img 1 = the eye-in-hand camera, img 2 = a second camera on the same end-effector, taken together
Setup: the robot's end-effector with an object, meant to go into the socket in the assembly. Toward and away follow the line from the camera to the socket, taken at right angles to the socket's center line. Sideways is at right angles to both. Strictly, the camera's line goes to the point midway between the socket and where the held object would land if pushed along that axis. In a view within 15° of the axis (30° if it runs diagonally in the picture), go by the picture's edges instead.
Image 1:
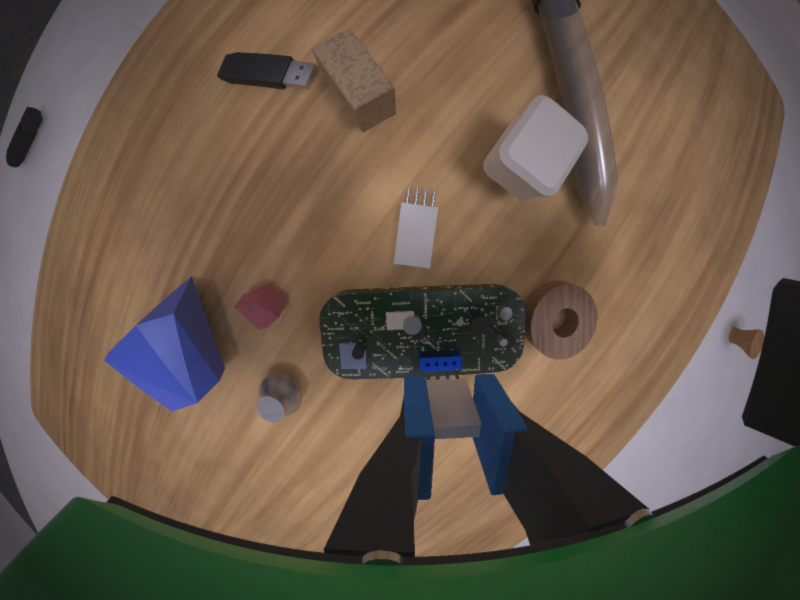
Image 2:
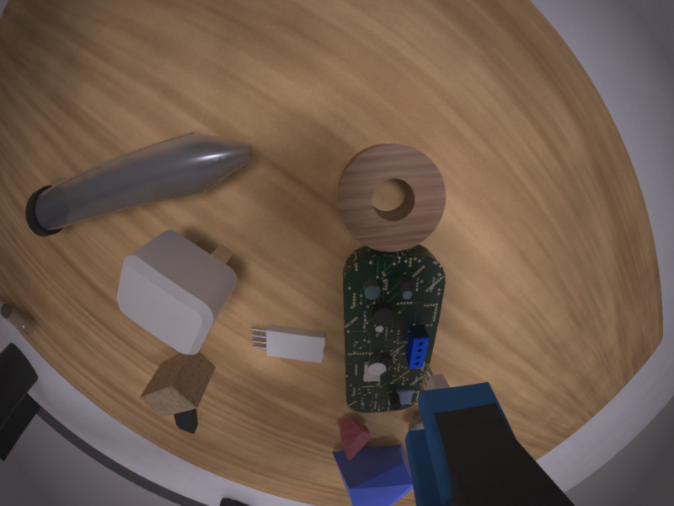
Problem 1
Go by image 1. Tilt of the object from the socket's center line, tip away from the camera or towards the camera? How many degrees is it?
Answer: towards, 7.1°
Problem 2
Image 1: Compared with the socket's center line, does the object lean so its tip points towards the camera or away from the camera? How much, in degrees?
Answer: towards, 7.1°
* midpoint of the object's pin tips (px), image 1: [441, 374]
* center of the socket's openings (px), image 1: [441, 364]
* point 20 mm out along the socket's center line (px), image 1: [447, 387]
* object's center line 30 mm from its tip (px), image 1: [453, 427]
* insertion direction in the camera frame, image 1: [0.00, -0.20, 0.98]
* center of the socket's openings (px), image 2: [419, 354]
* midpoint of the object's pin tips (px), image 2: [423, 375]
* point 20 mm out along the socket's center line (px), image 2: [432, 394]
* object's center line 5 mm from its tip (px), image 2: [428, 385]
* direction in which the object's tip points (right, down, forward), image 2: [-0.12, -0.38, 0.92]
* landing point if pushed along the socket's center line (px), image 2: [417, 356]
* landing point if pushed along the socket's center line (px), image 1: [438, 363]
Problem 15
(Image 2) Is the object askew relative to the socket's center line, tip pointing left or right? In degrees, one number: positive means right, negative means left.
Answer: -6.9
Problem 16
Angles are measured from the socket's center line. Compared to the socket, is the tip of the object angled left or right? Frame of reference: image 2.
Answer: Left.
